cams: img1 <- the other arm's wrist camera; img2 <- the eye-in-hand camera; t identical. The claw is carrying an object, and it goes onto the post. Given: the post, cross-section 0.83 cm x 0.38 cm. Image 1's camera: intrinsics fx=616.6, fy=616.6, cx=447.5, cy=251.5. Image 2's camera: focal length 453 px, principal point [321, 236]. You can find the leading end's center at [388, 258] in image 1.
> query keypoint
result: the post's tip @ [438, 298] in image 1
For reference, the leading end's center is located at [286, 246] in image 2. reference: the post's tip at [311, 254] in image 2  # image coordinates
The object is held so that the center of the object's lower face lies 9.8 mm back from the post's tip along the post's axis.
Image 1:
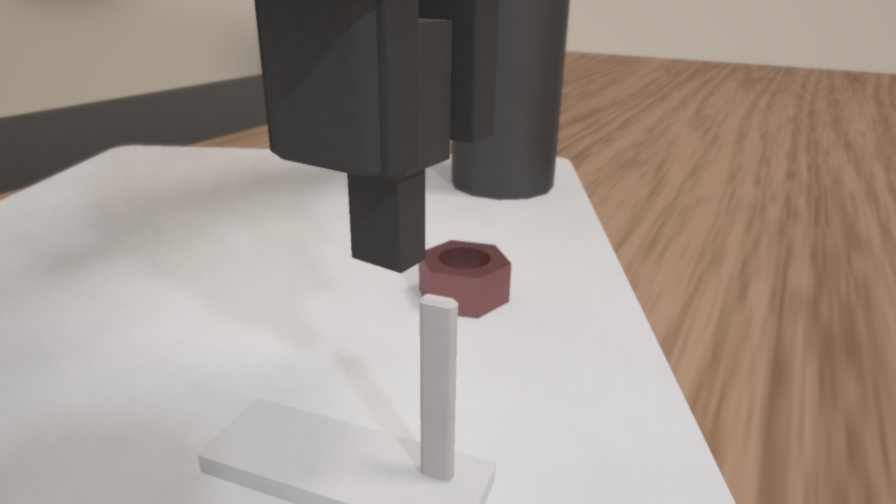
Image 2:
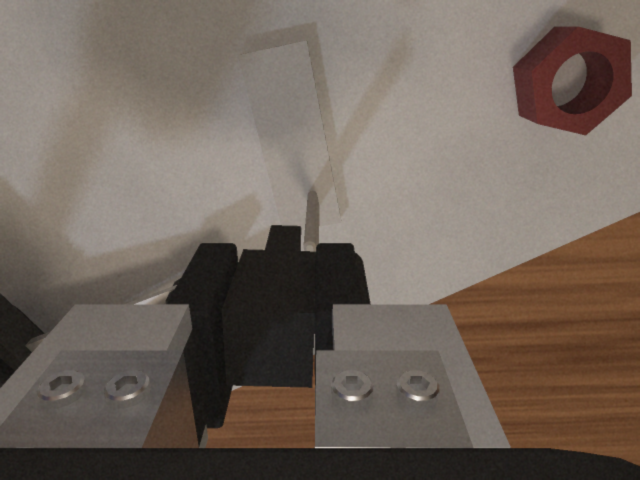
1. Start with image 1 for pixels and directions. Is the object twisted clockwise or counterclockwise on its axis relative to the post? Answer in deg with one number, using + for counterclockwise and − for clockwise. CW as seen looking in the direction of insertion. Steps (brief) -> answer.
Across its leading end, its midline runs from [364, 251] to [414, 266]
Matched to the post, that would run from [360, 253] to [418, 264]
So it's rolled about 13° clockwise
So: -13
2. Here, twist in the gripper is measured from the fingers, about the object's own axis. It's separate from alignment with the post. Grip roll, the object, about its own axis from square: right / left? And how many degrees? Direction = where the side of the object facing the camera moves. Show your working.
Across its leading end, its midline runs from [364, 251] to [414, 266]
Square in the fingers, that would run from [363, 251] to [415, 266]
So it's rolled about 2° left
So: Left, 2 deg
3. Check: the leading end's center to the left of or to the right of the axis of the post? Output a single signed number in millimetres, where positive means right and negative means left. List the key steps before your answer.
Leading end at [388, 258], post at [438, 298]
Gap along the axis ≈ 9.8 mm
Pushed straight on, it lands at [389, 301]
Its miss has a component of 48.8 px left
Scale that way ≈ 4.78 px/mm
Offset = 48.8 / 4.78 = 10.2 mm
So: -10.2
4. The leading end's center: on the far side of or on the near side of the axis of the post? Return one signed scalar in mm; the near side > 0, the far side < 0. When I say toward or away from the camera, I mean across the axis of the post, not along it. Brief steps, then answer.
Image 1: leading end at [388, 258], post at [438, 298]
Image 2: leading end at [286, 246], post at [311, 254]
Let g be the gap along the axis, d the offset away from image 1's camera, and s the offset to the right in image 1
s ≈ -10.2 mm
In image 1 it looks 7.9 mm out along the axis: 0.88 g + 0.48 d + 0.02 s = 7.9
In image 2 it looks -7.2 mm across the axis (right is positive): 0.79 d + 0.61 s = -7.2
Solving: g = 9.9 mm, d = -1.2 mm
So: +1.2
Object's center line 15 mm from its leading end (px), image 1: [386, 187]
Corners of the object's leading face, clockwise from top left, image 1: [350, 258], [377, 244], [426, 259], [401, 274]
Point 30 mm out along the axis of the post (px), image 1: [439, 159]
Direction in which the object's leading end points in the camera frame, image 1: [-0.01, 0.91, 0.41]
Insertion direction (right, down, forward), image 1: [-0.01, 0.91, 0.41]
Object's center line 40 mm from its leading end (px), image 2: [271, 333]
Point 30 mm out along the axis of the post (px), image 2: [308, 310]
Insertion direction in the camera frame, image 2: [0.00, -0.42, 0.91]
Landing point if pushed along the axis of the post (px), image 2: [288, 231]
